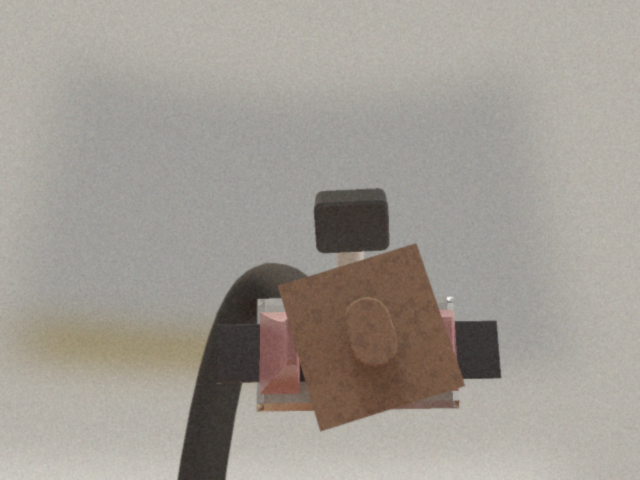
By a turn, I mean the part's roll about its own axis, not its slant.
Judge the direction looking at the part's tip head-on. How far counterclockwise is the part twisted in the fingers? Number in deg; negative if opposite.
16
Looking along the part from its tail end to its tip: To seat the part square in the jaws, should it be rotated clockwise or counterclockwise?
counterclockwise
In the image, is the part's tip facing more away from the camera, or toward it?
toward
